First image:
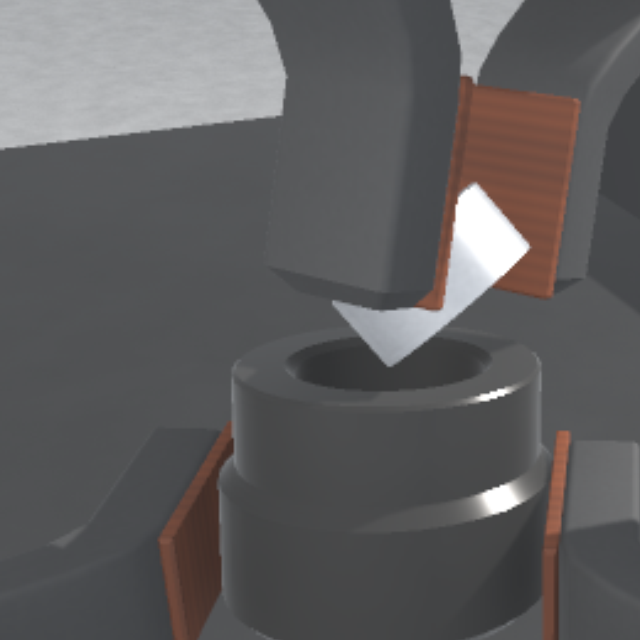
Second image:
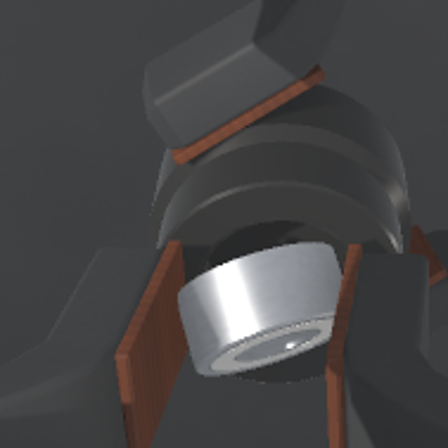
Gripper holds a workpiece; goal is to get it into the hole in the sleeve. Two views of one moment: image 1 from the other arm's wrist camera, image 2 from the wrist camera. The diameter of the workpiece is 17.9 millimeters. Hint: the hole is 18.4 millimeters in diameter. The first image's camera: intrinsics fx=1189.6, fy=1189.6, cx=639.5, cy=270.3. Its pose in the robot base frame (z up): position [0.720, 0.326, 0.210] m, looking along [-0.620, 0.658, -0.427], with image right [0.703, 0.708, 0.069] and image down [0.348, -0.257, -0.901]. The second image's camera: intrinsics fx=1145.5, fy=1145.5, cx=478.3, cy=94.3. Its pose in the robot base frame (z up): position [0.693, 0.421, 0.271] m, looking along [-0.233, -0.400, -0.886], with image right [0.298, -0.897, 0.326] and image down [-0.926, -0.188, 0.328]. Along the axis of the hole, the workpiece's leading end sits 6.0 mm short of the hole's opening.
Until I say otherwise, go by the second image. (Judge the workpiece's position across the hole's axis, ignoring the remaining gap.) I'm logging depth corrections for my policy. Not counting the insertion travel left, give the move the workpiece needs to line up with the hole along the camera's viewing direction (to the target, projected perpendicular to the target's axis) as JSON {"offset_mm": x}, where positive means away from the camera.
{"offset_mm": 6.4}
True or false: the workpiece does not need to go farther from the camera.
False
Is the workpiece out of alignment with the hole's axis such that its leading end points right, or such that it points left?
left
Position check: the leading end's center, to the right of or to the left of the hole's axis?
left
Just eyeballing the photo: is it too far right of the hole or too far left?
It's too far left.
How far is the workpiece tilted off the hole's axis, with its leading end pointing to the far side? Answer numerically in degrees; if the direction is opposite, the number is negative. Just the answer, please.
-38
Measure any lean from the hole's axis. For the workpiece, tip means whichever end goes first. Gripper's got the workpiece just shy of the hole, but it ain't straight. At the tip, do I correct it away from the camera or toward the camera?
Away
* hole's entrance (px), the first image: (390, 360)
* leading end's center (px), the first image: (459, 305)
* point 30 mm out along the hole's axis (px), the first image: (388, 52)
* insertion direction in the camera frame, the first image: [-0.04, 0.98, 0.20]
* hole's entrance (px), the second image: (280, 289)
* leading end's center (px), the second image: (256, 275)
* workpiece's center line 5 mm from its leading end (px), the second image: (269, 317)
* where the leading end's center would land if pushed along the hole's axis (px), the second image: (258, 243)
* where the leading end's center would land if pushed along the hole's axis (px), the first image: (459, 365)
